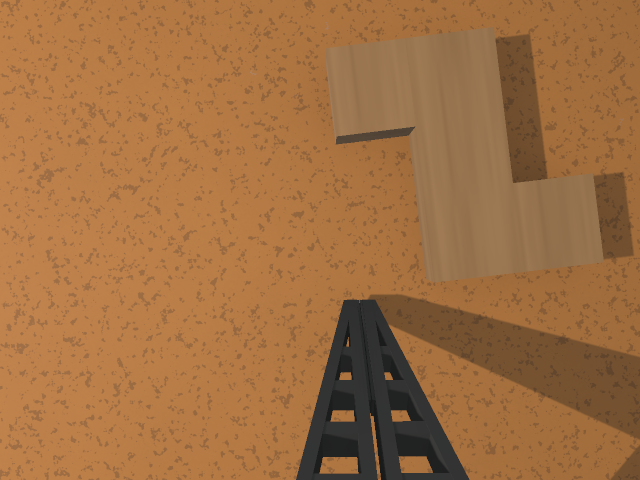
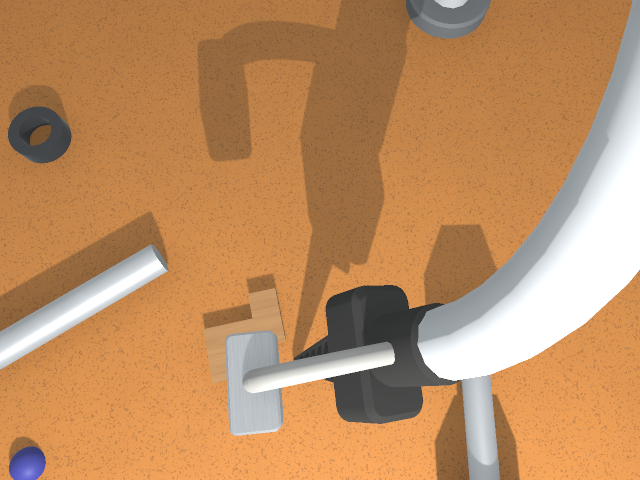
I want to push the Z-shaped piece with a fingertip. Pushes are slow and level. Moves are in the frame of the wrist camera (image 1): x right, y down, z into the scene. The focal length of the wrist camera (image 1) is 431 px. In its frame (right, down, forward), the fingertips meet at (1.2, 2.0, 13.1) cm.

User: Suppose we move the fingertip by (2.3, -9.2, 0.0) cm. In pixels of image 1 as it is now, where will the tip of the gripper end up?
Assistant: (433, 3)

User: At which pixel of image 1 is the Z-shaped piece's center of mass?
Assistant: (458, 158)

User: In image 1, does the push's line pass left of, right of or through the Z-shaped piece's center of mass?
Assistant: Left of it

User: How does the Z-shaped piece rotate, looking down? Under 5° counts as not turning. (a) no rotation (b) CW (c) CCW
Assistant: b

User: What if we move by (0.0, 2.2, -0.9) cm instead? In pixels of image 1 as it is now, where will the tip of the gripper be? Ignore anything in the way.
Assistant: (362, 389)

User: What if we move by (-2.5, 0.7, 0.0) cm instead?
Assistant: (277, 330)

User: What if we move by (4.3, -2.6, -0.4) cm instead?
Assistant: (505, 219)
